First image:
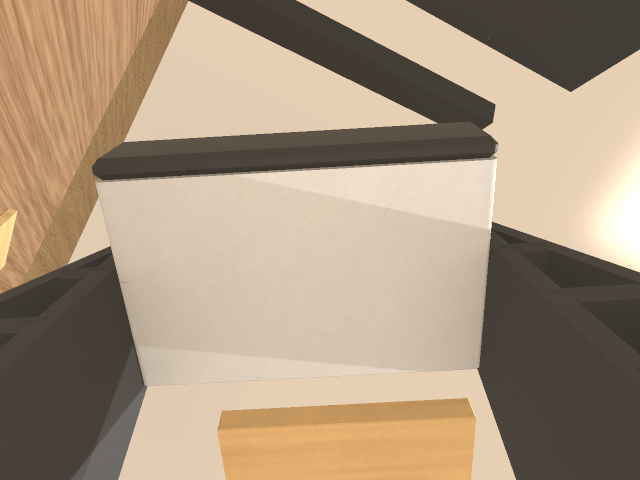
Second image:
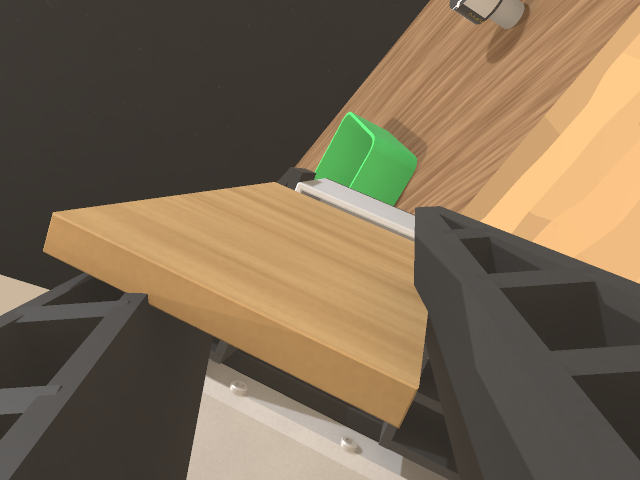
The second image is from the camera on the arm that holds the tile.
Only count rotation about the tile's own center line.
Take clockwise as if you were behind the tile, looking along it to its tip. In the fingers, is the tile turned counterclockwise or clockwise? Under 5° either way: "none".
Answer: clockwise

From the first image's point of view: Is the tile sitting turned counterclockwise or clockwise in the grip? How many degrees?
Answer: 26° counterclockwise

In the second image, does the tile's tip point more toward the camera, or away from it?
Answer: away

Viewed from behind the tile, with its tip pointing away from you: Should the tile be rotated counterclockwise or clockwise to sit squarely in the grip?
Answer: counterclockwise

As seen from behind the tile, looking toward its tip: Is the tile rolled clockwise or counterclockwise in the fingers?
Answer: clockwise
